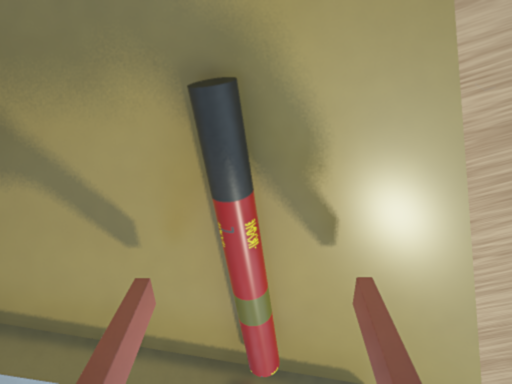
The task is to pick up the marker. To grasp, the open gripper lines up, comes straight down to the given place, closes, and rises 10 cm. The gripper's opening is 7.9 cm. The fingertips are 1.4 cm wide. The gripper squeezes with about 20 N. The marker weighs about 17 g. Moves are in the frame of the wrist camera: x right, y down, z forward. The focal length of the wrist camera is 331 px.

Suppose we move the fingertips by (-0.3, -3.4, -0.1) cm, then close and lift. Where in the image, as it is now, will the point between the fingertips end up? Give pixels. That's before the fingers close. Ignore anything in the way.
(243, 204)

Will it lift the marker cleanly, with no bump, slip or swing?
Yes

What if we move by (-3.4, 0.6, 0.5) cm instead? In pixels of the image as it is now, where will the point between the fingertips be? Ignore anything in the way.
(170, 301)
